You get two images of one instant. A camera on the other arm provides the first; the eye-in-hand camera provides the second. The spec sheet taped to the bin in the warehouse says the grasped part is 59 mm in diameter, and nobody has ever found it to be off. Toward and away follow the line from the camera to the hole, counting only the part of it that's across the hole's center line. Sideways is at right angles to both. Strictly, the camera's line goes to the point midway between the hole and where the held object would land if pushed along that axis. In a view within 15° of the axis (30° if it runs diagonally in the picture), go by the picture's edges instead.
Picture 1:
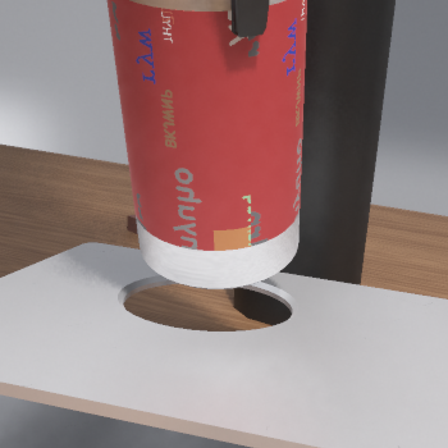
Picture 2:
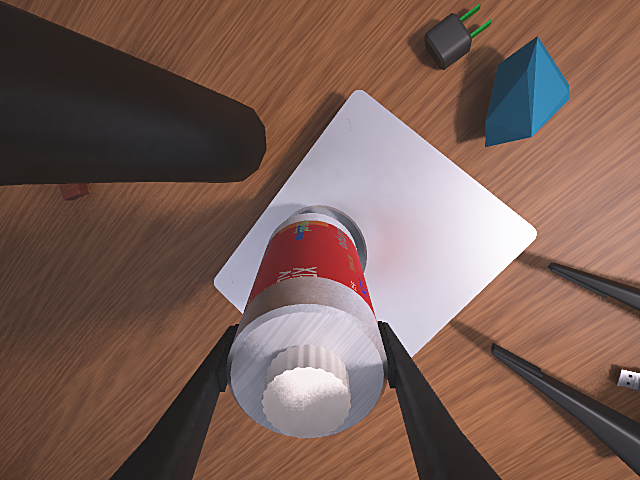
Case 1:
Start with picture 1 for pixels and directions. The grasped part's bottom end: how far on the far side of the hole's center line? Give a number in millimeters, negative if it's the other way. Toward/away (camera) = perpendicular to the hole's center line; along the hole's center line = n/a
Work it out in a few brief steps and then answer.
Picture 1: leading end at (220, 243), hole at (209, 299)
Picture 2: leading end at (311, 255), hole at (319, 253)
Let g be the gap along the axis, d the offset away from picture 1's camera, and s the offset to the right in picture 1
s ≈ 2.7 mm
In picture 1 it looks 21.0 mm out along the axis: 0.95 g + 0.32 d = 21.0
In picture 2 it looks -1.1 mm across the axis (down is positive): -0.76 d - 0.65 s = -1.1
Solving: g = 22.4 mm, d = -0.9 mm
Final answer: -0.9

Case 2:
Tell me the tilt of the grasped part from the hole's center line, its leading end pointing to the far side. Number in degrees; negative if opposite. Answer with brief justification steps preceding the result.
If it were straight, the grasped part would be seen about 76° from end-on
It's seen about 55° from end-on
Its back end leans 76 - 55 = 21° to the near side, so its leading end points to the far side
Final answer: +21

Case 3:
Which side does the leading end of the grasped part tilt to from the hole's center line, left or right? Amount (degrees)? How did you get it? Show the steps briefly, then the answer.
Leading end at (220, 243)
50 mm back along its center line: (214, 120)
If it were straight, that would be at (228, 107)
The difference has a component of 13.5 px left
At about 2.94 px/mm, that's 13.5 / 2.94 = 4.6 mm
Its back end leans asin(4.6 / 50) = 5° that way, so its leading end points right
Final answer: right, 5°
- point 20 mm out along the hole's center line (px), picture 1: (212, 249)
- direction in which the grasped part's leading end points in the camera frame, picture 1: [-0.04, 0.77, 0.64]
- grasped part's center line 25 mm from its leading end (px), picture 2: (310, 271)
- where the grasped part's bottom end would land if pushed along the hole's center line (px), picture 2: (321, 250)
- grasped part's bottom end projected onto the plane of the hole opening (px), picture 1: (216, 300)
